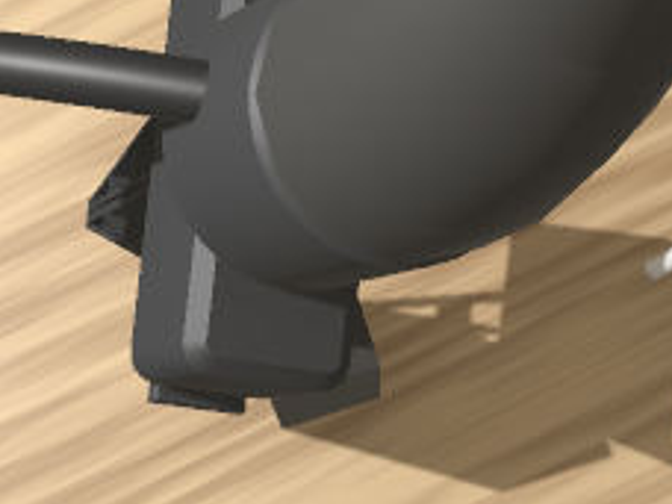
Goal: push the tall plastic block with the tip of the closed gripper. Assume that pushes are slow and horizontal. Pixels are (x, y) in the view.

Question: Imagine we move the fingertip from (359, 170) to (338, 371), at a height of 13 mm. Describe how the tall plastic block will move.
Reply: It slides, and turns clockwise by about 40° (seen from above).
